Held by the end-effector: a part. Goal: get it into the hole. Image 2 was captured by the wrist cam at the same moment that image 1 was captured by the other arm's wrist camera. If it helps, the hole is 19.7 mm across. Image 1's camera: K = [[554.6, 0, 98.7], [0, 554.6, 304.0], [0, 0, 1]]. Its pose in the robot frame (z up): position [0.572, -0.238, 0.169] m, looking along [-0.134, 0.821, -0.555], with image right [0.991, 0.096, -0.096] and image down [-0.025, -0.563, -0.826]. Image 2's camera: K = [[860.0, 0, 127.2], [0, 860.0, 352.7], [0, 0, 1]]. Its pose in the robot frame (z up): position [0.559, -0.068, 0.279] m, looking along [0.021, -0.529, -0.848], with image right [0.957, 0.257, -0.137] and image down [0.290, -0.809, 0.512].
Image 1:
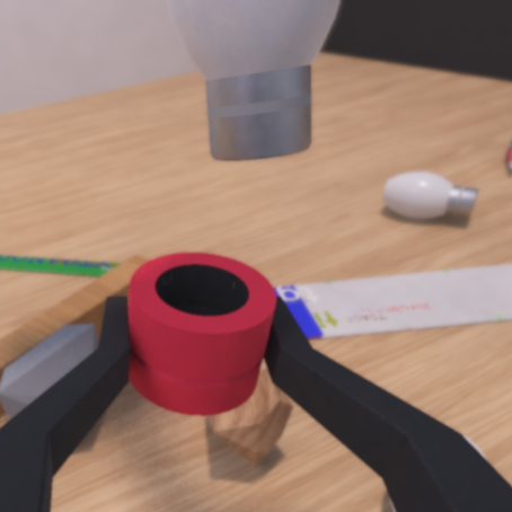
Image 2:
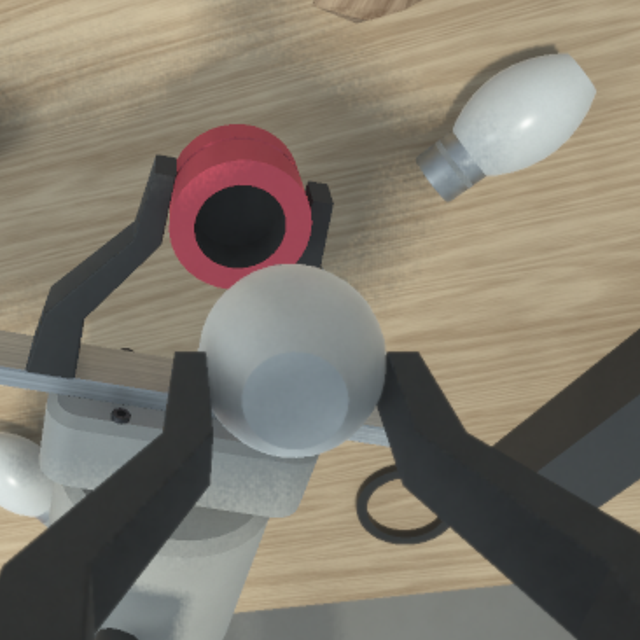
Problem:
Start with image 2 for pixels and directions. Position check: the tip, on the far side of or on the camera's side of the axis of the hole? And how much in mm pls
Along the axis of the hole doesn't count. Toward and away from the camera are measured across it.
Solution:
far side, 4 mm

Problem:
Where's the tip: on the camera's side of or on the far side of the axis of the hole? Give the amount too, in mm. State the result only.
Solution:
far side, 4 mm

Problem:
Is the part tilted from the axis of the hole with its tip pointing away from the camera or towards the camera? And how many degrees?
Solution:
away, 16 degrees

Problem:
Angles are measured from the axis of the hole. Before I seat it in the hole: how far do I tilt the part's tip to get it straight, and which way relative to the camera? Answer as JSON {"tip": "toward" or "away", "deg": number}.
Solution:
{"tip": "toward", "deg": 16}

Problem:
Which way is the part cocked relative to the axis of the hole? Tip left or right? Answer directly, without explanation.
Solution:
right

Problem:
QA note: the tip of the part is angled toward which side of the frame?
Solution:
Right

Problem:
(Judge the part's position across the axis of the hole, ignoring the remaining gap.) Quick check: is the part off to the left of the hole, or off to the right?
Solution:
It's off to the right.

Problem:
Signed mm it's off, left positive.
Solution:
-6 mm
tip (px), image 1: (259, 152)
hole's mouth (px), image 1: (201, 288)
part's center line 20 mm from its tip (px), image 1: (255, 28)
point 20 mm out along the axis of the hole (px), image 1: (213, 200)
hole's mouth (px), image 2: (240, 227)
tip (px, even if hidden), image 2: (284, 308)
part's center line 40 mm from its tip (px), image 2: (292, 379)
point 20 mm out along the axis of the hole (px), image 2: (246, 272)
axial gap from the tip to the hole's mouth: 30 mm
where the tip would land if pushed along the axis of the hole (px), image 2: (269, 237)
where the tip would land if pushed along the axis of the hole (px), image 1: (235, 291)
